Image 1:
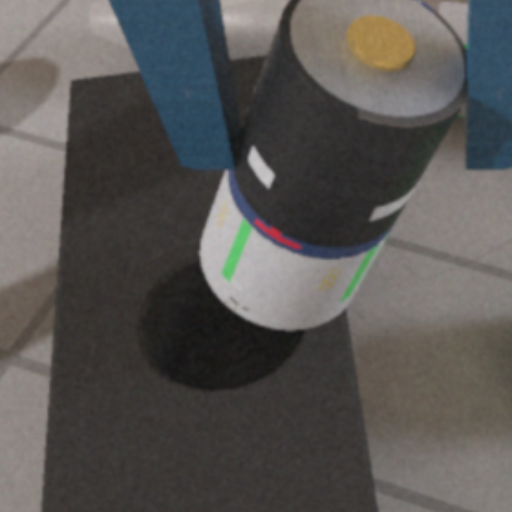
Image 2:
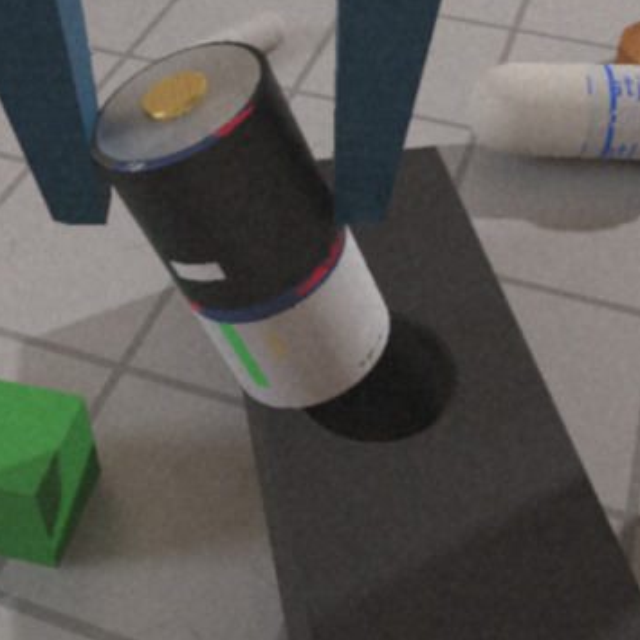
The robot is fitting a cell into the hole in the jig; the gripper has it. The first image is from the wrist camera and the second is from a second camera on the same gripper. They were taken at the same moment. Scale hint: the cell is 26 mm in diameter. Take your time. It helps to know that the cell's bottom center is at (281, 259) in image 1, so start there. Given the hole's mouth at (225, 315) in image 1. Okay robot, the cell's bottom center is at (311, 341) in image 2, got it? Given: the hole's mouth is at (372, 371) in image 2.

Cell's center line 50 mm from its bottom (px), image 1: (379, 46)
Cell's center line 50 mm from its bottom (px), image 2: (176, 99)
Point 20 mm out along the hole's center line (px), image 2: (377, 290)
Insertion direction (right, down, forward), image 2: [0.00, 0.75, 0.66]
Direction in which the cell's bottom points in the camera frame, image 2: [0.36, 0.71, 0.60]
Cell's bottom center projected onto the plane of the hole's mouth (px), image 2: (311, 386)
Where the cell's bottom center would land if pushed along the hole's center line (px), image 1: (288, 300)
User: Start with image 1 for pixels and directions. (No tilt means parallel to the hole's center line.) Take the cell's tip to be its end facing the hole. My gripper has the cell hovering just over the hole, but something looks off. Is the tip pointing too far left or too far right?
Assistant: Too far left.
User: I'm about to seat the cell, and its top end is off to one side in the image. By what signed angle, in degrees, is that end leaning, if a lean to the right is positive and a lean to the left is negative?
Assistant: 20°
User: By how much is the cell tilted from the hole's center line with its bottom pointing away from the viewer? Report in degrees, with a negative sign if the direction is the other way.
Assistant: 8
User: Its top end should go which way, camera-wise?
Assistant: Away from the camera.
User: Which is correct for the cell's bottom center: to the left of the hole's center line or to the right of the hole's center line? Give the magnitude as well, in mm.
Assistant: Right, 10.7 mm
